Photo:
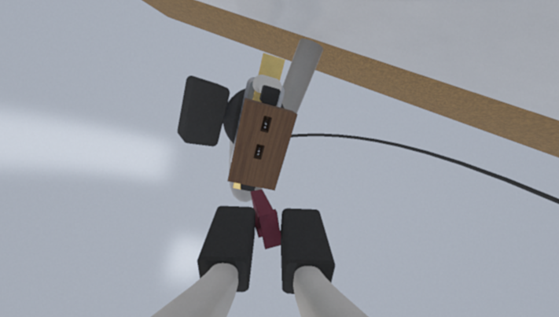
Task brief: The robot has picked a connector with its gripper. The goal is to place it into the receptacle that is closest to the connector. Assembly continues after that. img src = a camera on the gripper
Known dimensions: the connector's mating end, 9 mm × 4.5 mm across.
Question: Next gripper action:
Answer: Swing the connector's tail end 8 degrees to the left and 6 degrees away from the viewer, pivoting on its tip. Roll it 23 degrees clockwise, as seen from its tail end. Move the connector 2.9 mm to the right and 1.2 mm away from the viewer. Then slide it straight in.

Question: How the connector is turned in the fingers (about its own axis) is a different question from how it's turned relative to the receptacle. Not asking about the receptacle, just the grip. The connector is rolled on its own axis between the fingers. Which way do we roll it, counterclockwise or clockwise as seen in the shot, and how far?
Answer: Clockwise, 11°

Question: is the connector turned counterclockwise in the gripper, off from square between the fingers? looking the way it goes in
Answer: yes

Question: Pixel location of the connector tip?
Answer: [258, 201]

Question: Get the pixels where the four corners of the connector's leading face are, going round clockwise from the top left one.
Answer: [250, 191], [262, 188], [266, 211], [254, 213]

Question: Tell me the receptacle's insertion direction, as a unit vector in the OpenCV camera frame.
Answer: [-0.10, -0.38, 0.92]

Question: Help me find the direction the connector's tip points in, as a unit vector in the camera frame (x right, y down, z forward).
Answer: [-0.23, -0.27, 0.93]

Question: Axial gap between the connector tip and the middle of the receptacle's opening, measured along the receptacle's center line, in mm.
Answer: 64.8 mm

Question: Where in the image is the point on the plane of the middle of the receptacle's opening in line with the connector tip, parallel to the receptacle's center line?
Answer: [254, 150]
